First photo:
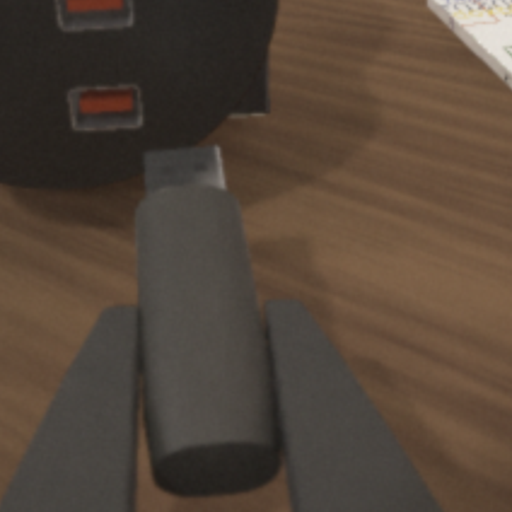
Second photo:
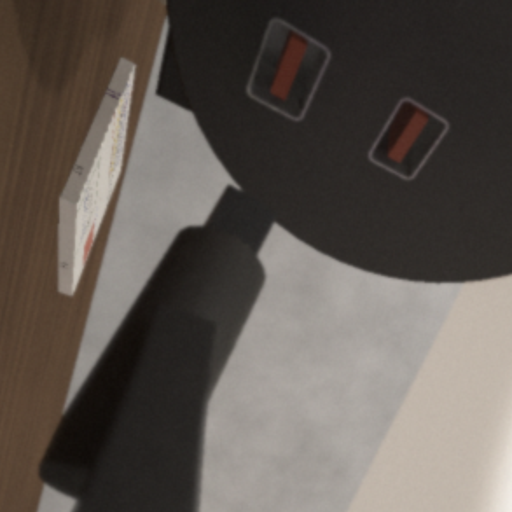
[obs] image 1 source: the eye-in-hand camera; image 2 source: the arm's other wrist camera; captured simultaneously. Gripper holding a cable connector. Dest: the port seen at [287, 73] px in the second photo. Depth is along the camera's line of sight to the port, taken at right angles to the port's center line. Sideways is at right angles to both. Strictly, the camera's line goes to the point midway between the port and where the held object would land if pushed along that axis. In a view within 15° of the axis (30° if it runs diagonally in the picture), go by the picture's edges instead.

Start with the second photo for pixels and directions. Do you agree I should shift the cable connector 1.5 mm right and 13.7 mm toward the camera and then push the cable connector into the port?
No. Tilt the cable connector's back end 11° right, pivoting on its tip. Then make that move, and slide it straight in.
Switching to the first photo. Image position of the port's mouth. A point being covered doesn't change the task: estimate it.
[105, 108]
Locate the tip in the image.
[182, 165]
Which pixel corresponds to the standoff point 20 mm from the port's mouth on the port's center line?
[96, 176]
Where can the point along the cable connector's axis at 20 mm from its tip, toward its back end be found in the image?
[194, 273]
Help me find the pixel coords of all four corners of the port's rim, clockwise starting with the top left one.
[69, 90], [137, 86], [140, 125], [74, 129]
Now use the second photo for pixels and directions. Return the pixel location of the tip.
[243, 222]
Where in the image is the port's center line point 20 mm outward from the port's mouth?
[268, 160]
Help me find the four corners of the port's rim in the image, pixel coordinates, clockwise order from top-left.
[274, 18], [329, 52], [298, 120], [247, 93]
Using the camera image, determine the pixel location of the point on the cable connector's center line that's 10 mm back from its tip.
[217, 268]
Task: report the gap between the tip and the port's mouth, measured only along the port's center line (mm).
18.7 mm
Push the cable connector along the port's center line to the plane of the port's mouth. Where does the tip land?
[261, 144]
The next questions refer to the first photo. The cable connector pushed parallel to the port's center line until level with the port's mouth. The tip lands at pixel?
[179, 102]
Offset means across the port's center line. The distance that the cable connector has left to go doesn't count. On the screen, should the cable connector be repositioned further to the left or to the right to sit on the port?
It should be repositioned further to the left.
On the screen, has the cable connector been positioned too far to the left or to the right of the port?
It has been positioned too far to the right.
